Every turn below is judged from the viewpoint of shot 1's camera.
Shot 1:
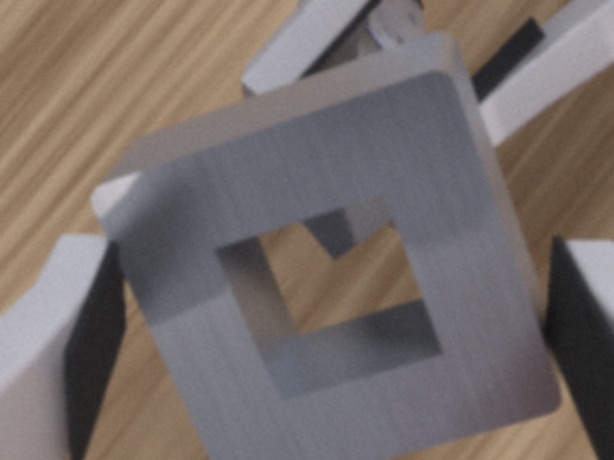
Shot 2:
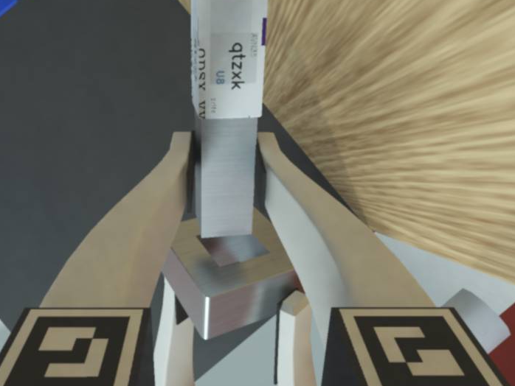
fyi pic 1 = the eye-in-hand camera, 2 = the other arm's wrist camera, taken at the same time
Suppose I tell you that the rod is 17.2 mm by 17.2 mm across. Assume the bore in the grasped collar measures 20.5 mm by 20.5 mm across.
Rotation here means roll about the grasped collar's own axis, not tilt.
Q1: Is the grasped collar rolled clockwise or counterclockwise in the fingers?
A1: counterclockwise
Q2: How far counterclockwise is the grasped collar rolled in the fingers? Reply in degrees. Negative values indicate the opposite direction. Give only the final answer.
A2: +22
